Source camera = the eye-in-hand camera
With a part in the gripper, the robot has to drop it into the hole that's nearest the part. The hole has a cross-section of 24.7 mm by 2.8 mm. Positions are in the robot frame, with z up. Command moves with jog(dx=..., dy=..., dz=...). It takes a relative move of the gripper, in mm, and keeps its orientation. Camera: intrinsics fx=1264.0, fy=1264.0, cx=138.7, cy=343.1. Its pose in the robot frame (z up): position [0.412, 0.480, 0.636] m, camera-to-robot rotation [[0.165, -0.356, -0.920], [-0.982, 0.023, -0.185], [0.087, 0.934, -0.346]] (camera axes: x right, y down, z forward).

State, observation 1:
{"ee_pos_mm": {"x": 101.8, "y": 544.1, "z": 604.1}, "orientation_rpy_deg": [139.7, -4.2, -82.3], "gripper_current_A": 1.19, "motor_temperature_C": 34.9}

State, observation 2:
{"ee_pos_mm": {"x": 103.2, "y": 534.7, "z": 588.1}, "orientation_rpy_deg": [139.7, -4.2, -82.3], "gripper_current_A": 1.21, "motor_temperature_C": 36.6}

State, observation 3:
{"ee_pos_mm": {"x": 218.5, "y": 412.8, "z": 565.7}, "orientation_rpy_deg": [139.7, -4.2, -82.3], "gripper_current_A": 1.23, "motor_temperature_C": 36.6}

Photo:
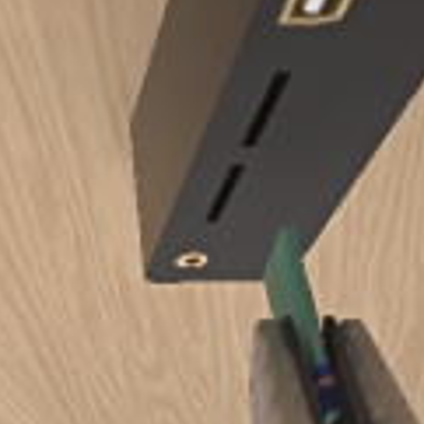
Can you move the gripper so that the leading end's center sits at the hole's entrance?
jog(dx=4.0, dy=0.1, dz=-25.3)
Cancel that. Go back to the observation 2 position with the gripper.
jog(dx=-115.3, dy=121.9, dz=22.4)
